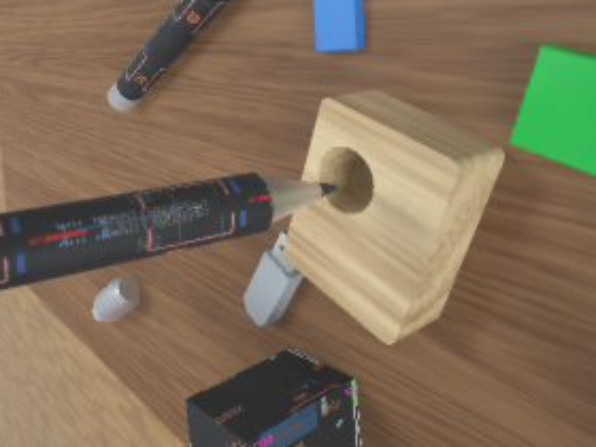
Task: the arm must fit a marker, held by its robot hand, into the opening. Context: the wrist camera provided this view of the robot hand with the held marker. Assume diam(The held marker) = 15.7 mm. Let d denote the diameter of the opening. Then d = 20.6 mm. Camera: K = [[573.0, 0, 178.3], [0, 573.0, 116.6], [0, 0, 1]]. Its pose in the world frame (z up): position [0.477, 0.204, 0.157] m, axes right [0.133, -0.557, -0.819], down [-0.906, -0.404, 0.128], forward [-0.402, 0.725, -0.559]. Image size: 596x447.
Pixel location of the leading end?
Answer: [335, 187]

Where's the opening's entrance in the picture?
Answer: [344, 180]

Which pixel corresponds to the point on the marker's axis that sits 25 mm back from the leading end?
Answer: [261, 201]

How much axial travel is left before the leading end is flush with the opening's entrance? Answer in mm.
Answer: 11 mm

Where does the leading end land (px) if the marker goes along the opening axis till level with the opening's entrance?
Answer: [360, 179]

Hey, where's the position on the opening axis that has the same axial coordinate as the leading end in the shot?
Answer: [320, 187]

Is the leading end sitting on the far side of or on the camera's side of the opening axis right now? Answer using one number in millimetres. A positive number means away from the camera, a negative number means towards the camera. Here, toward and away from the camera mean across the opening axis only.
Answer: -5

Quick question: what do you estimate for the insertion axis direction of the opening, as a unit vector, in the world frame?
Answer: [0.00, 0.00, -1.00]

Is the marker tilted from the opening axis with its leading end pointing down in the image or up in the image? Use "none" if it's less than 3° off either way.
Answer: down

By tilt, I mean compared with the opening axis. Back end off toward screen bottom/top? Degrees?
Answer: Toward screen top, 4°

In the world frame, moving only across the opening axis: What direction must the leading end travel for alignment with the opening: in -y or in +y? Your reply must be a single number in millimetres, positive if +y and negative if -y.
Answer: +5

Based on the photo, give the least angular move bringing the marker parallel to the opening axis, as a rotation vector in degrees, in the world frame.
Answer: [8, 1, 0]

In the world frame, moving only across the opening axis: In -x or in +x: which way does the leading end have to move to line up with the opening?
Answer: -x

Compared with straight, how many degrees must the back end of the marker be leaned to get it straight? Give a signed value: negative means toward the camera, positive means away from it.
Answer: -7°
